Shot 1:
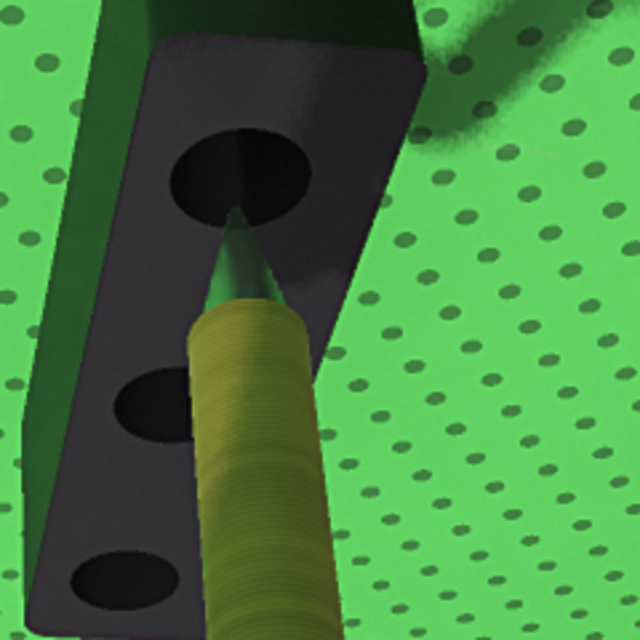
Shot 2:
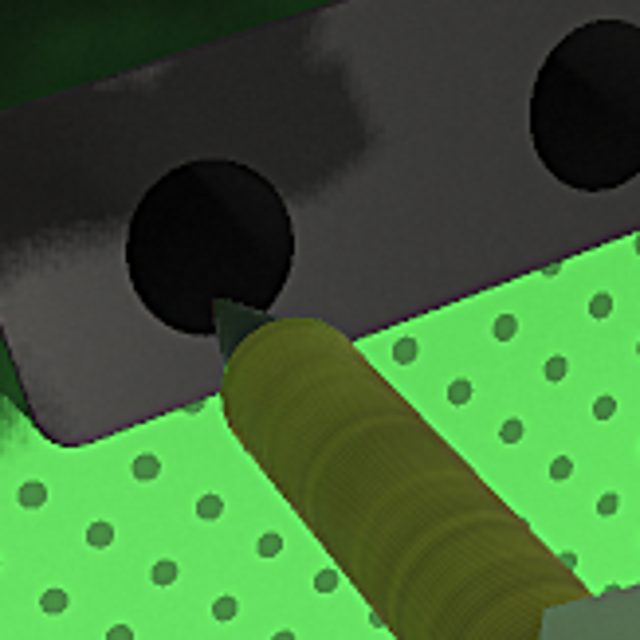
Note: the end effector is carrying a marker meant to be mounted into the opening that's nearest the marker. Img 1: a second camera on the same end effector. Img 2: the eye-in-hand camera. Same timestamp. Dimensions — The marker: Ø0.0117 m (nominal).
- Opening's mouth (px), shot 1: (240, 179)
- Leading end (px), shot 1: (235, 210)
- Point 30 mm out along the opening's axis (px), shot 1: (264, 395)
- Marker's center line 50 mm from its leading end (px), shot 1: (271, 590)
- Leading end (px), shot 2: (218, 304)
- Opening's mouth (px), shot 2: (211, 249)
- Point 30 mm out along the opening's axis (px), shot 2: (351, 357)
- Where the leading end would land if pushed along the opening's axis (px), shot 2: (187, 279)
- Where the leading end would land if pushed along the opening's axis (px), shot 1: (229, 159)
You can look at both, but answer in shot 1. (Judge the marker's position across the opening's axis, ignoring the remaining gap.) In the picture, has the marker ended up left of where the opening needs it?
Yes
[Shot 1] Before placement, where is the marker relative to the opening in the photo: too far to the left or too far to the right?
It's too far to the left.
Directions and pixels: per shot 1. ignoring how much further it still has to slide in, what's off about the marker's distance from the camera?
it's too close
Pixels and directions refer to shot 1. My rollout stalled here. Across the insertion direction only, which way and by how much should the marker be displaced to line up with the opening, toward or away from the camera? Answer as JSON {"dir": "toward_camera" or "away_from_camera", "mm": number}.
{"dir": "away_from_camera", "mm": 3.2}
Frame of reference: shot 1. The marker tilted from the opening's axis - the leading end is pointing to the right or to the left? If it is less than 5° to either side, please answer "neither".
neither
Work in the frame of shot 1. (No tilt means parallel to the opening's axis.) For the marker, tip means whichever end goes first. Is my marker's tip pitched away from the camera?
Yes.
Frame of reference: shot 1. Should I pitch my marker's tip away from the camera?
No.
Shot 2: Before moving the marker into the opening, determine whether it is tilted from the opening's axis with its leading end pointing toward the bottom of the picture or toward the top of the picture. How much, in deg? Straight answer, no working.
Up, 2°
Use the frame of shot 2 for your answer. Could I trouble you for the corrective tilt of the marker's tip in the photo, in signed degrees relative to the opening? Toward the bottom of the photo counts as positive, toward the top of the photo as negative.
+2°
